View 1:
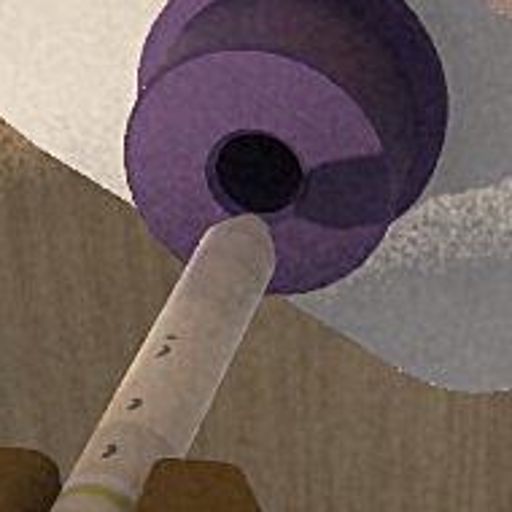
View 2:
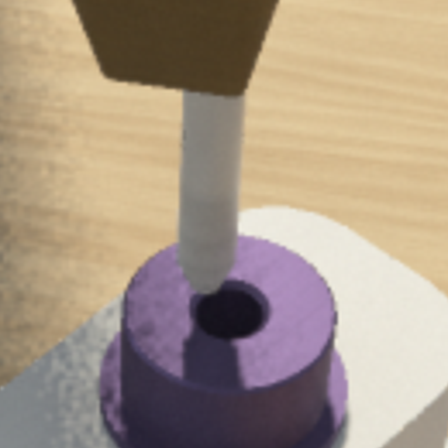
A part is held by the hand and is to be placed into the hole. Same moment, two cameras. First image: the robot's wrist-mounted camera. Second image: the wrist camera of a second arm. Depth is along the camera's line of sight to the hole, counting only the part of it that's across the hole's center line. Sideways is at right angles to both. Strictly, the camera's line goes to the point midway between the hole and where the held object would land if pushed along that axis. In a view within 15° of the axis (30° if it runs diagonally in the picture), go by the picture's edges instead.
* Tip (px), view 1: (250, 231)
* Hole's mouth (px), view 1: (257, 178)
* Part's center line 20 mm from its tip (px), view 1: (165, 395)
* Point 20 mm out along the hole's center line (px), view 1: (185, 328)
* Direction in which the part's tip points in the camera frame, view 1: [0.20, -0.63, 0.75]
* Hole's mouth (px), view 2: (229, 309)
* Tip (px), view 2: (205, 282)
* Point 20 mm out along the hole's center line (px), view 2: (242, 156)
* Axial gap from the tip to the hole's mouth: 3.3 mm
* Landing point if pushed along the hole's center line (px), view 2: (203, 306)
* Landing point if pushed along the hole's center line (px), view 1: (261, 208)
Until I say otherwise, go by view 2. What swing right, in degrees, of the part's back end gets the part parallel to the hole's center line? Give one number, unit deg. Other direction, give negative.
1
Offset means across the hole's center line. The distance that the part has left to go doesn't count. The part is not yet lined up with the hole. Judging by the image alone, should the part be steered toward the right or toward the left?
Toward the right
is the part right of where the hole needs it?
no
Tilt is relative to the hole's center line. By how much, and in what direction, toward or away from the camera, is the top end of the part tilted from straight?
2° away from the camera
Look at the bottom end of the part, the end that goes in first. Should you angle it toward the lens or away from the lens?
away
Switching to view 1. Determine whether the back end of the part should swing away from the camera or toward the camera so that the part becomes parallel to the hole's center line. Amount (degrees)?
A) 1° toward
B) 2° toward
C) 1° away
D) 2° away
B
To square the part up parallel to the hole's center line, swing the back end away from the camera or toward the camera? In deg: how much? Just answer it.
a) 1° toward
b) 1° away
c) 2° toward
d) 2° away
c
